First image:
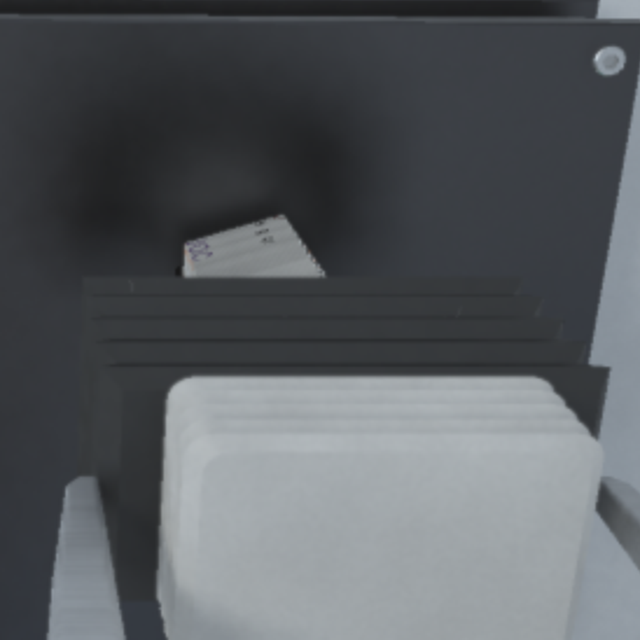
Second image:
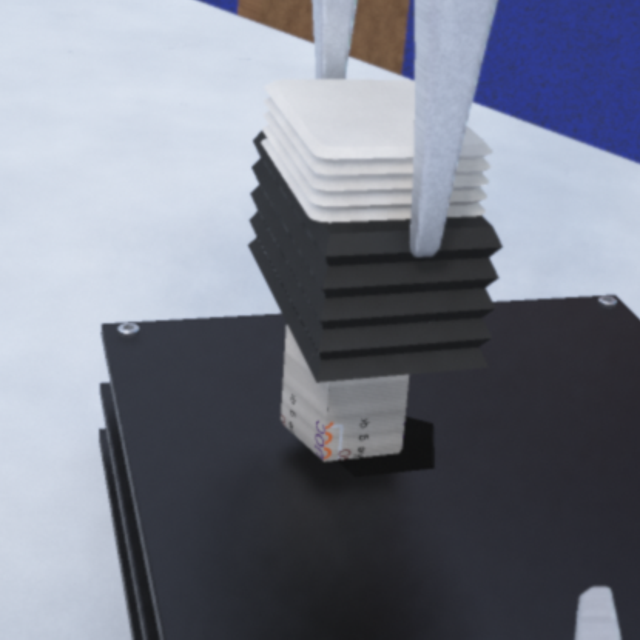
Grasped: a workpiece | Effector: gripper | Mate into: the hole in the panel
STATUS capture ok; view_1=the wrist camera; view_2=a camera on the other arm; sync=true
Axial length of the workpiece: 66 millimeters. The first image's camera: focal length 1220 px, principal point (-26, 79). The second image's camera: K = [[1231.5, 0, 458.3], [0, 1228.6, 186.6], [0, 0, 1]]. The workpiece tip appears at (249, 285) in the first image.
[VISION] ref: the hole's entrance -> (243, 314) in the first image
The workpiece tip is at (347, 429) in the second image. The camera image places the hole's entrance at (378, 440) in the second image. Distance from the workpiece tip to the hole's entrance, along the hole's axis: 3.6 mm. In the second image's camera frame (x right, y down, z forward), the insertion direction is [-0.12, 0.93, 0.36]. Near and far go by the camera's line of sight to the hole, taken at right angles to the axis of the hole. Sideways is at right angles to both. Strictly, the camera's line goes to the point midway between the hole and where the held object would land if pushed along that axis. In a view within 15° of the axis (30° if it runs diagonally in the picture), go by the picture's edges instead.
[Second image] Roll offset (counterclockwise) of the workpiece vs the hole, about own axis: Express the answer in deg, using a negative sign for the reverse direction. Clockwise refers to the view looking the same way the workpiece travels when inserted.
0
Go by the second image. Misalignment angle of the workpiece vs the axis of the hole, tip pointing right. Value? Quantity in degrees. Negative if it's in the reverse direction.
1
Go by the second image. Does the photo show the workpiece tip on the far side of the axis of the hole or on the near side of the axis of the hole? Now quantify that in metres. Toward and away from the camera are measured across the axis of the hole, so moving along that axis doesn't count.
near side, 0.0025 m
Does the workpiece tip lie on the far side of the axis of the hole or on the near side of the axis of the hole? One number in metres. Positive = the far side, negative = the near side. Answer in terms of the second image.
-0.0025
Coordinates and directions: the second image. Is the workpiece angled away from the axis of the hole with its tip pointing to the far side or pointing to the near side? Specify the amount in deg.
near side, 1°
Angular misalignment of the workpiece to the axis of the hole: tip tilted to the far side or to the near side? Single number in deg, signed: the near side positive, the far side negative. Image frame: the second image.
1
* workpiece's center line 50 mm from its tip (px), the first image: (340, 478)
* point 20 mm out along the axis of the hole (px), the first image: (268, 380)
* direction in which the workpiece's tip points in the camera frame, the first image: [0.00, -0.29, 0.96]
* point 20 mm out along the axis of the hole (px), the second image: (388, 353)
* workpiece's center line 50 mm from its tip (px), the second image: (366, 194)
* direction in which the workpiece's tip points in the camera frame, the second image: [-0.10, 0.94, 0.34]
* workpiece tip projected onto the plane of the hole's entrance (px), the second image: (346, 444)
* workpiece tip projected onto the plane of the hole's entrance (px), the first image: (245, 275)
